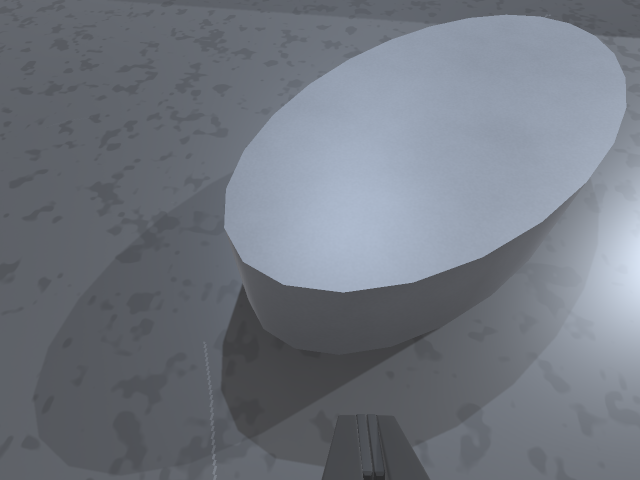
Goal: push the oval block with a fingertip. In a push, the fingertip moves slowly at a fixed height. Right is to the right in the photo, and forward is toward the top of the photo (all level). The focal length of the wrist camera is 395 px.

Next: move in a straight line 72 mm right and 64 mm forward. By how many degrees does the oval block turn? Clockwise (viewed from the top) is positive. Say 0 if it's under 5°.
0

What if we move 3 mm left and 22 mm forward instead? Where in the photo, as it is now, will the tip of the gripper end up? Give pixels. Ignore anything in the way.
[346, 327]
